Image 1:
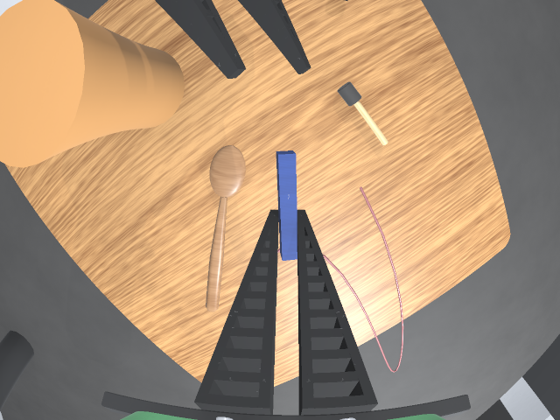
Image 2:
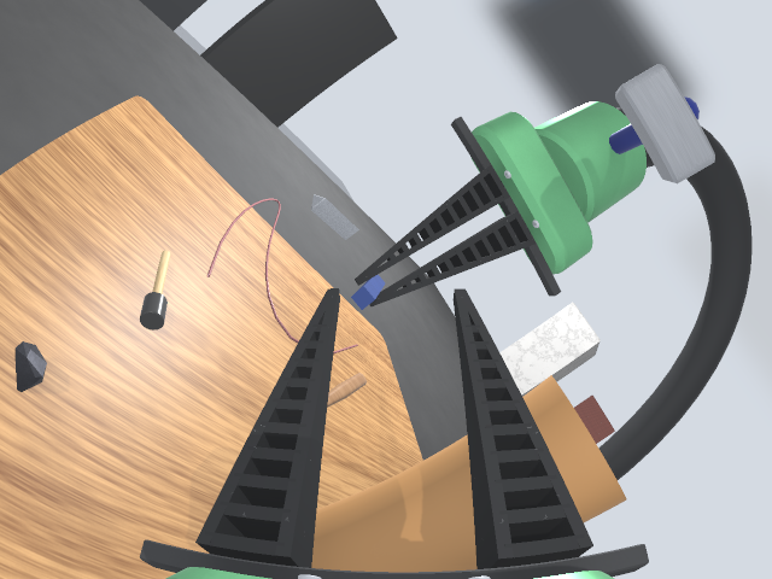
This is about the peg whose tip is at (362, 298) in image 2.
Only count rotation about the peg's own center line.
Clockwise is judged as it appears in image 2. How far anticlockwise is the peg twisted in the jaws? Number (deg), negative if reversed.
9
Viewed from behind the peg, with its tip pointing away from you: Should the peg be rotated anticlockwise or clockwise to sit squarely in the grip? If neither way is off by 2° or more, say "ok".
Anticlockwise
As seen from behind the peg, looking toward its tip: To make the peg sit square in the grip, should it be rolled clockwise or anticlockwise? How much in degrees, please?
9° anticlockwise
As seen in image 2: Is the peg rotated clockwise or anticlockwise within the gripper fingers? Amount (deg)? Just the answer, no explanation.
9° anticlockwise
